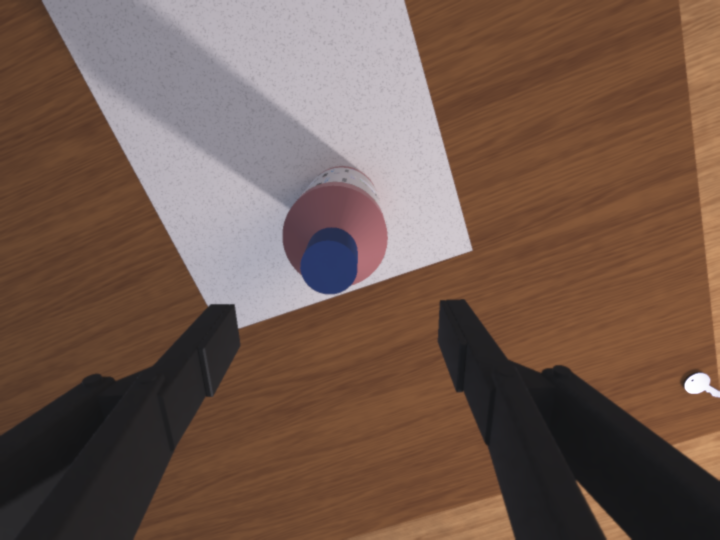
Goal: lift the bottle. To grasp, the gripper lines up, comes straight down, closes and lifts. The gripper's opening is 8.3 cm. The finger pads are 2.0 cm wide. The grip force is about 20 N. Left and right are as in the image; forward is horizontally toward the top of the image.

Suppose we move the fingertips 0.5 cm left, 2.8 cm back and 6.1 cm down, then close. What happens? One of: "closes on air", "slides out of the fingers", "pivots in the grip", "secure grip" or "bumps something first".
closes on air

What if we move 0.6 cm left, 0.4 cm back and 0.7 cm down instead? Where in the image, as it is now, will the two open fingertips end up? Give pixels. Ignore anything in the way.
(230, 325) and (421, 321)

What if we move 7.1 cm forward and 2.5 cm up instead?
(186, 147) and (472, 141)
